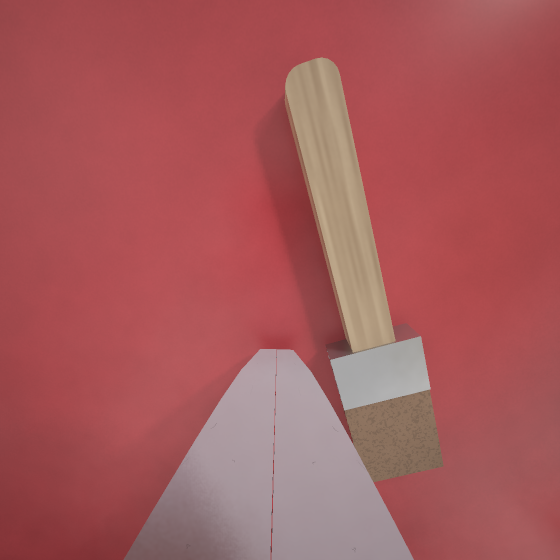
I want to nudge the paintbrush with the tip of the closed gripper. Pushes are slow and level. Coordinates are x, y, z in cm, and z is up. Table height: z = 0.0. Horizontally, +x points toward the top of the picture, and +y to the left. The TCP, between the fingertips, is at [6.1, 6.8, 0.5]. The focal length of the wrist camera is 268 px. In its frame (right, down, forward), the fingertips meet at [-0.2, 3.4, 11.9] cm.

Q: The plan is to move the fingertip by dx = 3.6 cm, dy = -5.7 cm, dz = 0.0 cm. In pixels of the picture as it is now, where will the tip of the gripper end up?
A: [415, 278]

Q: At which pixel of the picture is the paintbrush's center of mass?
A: [368, 334]

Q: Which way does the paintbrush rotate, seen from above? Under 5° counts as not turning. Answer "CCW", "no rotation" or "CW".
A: CW
